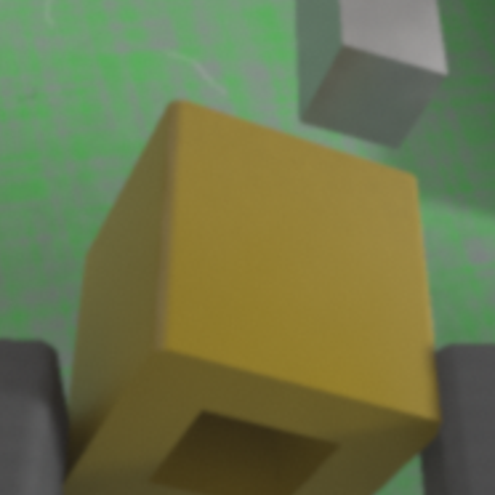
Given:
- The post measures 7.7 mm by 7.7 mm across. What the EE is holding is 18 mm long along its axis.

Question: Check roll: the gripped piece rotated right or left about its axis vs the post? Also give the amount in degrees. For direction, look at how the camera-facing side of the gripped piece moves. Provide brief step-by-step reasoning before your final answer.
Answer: Across its leading end, its midline runs from [124, 181] to [358, 252]
Matched to the post, that would run from [121, 186] to [361, 247]
So it's rolled about 4° right
Final answer: right, 4°

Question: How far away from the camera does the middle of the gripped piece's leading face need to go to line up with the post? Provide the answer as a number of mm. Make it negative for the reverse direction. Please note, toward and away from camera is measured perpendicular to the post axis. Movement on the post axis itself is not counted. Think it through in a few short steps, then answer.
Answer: Leading end at [244, 217], post at [371, 99]
Gap along the axis ≈ 10.0 mm
Pushed straight on, it lands at [245, 111]
Its miss has a component of 6.2 px farther from the camera
Scale that way ≈ 10.52 px/mm
Offset = 6.2 / 10.52 = 0.6 mm
Final answer: -0.6

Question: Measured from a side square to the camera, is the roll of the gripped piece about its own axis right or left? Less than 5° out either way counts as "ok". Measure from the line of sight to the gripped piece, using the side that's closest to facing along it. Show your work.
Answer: Across its leading end, its midline runs from [124, 181] to [358, 252]
Square to the camera, that would run from [116, 216] to [372, 219]
So it's rolled about 24° right
Final answer: right
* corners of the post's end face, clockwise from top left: [342, 43], [447, 74], [398, 149], [298, 122]
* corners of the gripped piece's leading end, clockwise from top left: [172, 92], [420, 173], [303, 320], [82, 258]
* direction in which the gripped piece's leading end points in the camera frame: [0.01, -0.75, 0.66]
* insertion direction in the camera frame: [0.01, -0.75, 0.66]
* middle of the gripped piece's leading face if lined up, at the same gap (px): [381, 205]
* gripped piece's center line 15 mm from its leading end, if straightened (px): [243, 414]
